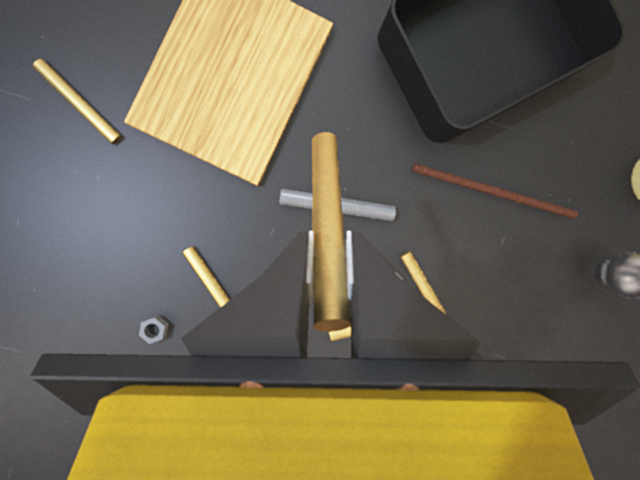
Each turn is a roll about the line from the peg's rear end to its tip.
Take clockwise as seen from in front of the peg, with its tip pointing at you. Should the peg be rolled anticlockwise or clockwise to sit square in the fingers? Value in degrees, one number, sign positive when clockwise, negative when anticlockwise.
-8

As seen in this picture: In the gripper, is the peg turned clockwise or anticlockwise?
anticlockwise

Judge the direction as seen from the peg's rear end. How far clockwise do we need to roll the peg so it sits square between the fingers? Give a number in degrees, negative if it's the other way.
8

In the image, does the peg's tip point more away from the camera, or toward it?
away
